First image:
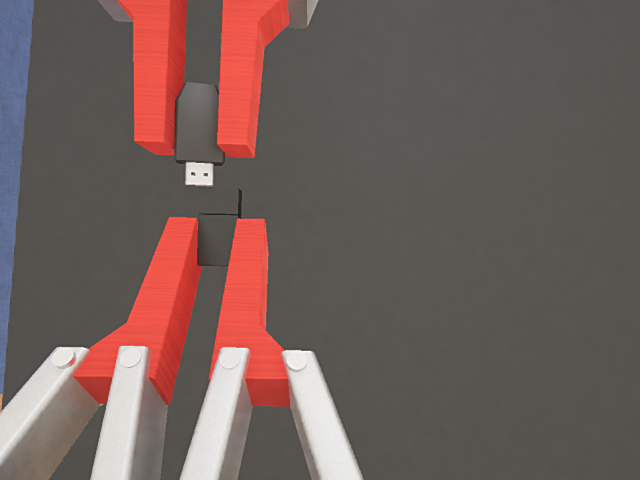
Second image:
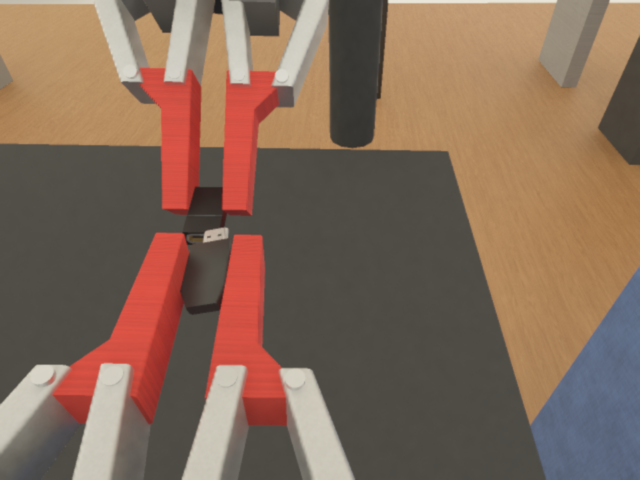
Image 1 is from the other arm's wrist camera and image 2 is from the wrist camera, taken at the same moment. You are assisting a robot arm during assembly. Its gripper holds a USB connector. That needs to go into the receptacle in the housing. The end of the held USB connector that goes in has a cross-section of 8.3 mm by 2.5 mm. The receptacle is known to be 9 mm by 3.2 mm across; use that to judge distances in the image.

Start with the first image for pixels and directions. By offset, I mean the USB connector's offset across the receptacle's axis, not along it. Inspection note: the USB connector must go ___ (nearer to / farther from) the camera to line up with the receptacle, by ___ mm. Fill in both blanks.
Farther from, 3 mm
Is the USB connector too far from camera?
No
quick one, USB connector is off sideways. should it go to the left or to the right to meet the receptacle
to the right
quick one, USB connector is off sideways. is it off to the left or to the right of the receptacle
to the left
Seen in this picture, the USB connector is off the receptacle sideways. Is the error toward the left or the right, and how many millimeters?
Toward the left, 6 mm
